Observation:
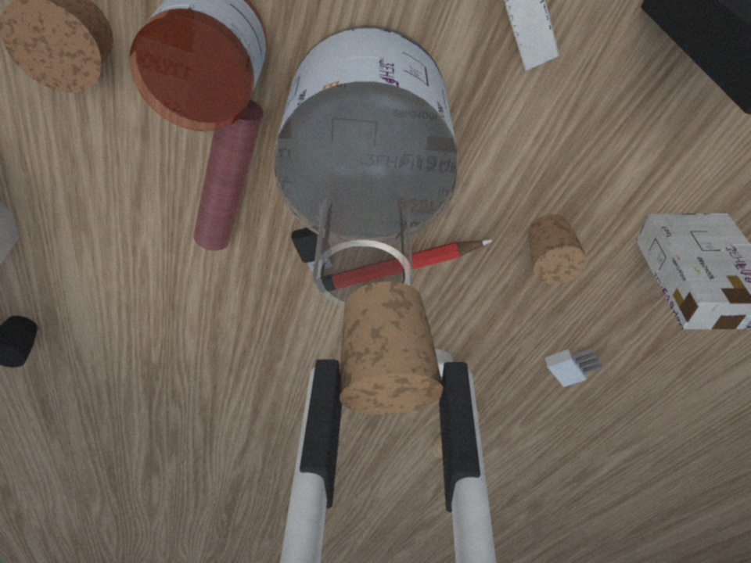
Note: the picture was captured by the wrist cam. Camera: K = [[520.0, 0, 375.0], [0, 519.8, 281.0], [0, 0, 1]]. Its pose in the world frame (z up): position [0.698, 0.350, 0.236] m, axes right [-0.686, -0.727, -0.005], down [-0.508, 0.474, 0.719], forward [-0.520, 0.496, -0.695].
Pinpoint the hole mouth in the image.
(362, 277)
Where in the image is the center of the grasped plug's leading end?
(383, 303)
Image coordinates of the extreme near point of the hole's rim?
(362, 245)
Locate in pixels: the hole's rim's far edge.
(363, 305)
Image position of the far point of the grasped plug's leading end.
(382, 323)
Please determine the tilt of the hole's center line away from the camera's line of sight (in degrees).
46°
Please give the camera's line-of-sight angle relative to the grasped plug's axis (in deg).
58°
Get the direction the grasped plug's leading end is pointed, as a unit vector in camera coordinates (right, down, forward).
[-0.07, -0.82, 0.57]
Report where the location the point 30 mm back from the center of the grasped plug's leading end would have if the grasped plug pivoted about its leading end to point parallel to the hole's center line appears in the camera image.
(383, 386)
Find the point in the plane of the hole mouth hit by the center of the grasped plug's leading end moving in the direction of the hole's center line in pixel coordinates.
(383, 274)
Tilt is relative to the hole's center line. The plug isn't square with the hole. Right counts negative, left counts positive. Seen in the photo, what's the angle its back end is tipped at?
-4°
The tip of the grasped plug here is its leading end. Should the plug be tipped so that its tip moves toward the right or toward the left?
Its tip should move toward the right.
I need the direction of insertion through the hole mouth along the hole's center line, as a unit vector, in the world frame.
[0.00, 0.00, -1.00]
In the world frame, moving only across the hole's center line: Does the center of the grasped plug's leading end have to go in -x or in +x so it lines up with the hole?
+x
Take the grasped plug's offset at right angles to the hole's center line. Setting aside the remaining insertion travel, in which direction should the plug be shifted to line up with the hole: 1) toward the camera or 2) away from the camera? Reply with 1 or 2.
2
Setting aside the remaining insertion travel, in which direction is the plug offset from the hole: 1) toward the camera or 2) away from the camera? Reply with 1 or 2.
1
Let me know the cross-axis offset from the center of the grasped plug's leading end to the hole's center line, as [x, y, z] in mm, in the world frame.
[3.6, 5.7, 0.0]
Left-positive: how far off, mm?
-6.6 mm
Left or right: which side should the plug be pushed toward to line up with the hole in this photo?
left
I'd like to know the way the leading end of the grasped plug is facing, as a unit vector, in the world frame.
[0.17, -0.06, -0.98]
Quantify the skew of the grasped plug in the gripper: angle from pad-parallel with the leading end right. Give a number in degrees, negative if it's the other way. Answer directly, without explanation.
-6
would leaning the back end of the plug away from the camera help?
no
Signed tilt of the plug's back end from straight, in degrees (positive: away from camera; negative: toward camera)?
+9°
